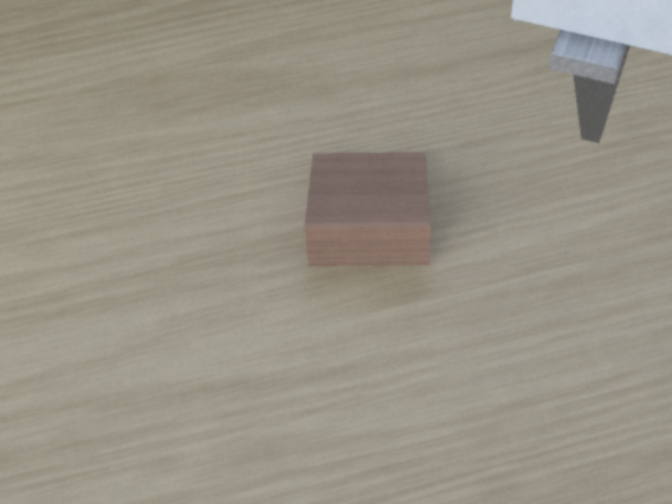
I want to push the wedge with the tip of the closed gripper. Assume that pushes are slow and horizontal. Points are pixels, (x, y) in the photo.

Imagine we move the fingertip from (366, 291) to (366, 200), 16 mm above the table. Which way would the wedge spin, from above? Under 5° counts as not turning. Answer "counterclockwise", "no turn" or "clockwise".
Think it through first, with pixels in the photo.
In the photo, it goes mostly up.
The center of mass is at (368, 210). Projected to the push's height, it's at (368, 198).
The push's line passes through the center of mass.
Pushing up, through the center of mass, slides it with almost no turn.
Answer: no turn
